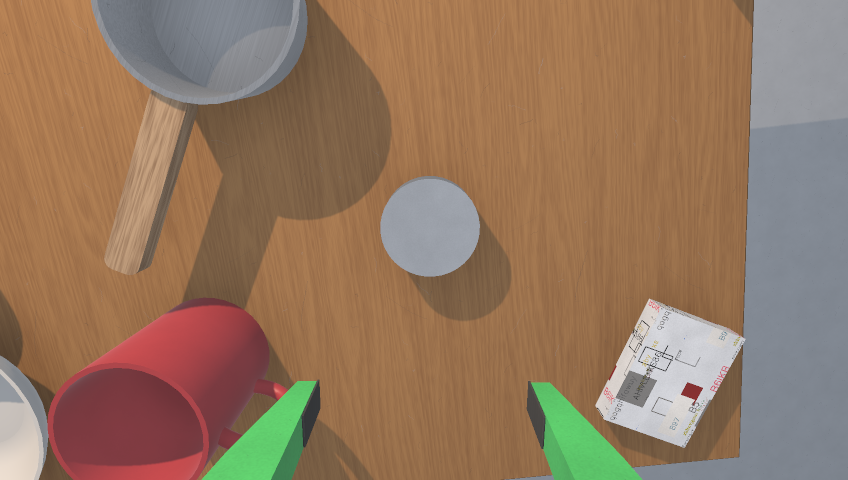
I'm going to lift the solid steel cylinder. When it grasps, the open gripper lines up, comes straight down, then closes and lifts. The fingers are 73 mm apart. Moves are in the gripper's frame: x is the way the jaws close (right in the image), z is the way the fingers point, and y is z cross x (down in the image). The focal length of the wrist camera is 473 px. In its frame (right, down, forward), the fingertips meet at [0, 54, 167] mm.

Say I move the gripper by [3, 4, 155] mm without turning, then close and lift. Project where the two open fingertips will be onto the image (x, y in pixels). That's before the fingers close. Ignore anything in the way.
[374, 277] and [482, 278]

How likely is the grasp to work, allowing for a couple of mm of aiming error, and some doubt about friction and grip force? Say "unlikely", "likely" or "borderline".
unlikely

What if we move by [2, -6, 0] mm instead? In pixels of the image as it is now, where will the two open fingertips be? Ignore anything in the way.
[326, 379] and [535, 380]

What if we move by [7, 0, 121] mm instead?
[375, 287] and [496, 288]

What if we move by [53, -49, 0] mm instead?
[475, 259] and [697, 260]

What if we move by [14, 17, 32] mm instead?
[370, 390] and [541, 391]

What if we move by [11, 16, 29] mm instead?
[362, 392] and [536, 393]

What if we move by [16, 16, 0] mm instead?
[365, 435] and [568, 436]
